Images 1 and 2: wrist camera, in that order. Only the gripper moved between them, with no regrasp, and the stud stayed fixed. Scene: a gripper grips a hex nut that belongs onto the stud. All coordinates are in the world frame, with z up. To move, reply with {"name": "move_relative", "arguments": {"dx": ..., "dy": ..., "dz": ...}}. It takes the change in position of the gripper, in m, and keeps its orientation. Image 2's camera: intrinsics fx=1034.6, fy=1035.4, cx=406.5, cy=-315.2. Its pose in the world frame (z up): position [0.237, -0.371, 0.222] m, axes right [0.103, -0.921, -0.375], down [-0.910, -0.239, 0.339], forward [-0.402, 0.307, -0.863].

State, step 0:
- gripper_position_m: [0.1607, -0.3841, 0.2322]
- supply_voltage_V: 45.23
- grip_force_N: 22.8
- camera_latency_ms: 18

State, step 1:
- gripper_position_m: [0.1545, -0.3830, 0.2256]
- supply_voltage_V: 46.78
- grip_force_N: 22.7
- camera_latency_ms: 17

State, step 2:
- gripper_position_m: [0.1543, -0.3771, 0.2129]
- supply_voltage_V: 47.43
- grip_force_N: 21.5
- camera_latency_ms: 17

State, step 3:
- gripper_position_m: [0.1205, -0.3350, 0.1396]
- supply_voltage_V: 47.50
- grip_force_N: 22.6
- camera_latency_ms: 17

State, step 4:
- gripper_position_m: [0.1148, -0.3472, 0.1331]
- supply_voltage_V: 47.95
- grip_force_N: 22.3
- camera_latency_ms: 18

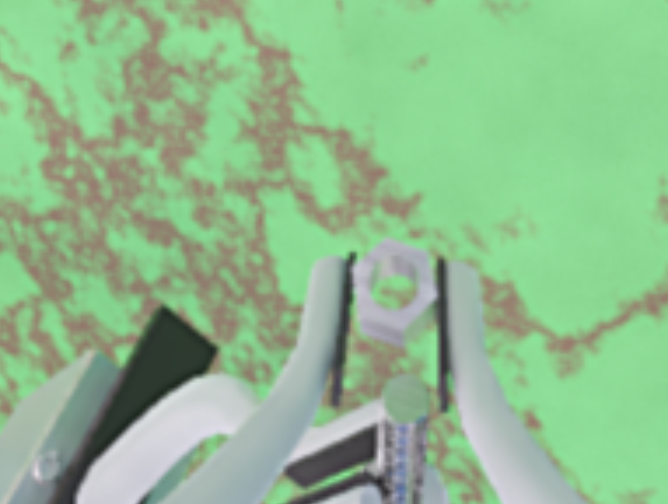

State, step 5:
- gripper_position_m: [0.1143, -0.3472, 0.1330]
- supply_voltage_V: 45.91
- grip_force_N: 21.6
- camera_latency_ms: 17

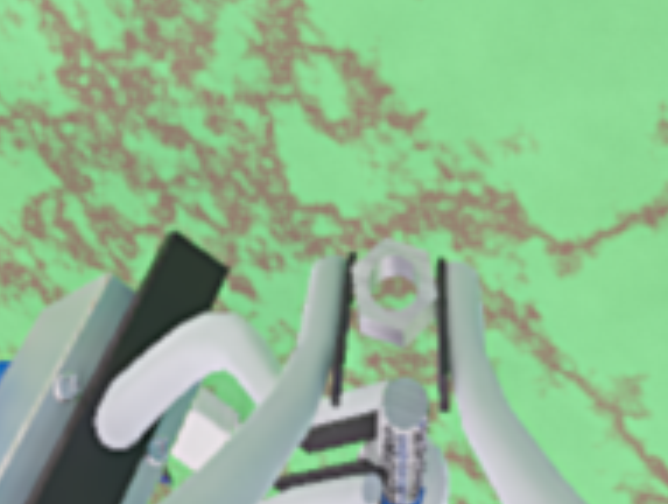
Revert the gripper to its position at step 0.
{"name": "move_relative", "arguments": {"dx": 0.0464, "dy": -0.0369, "dz": 0.0992}}
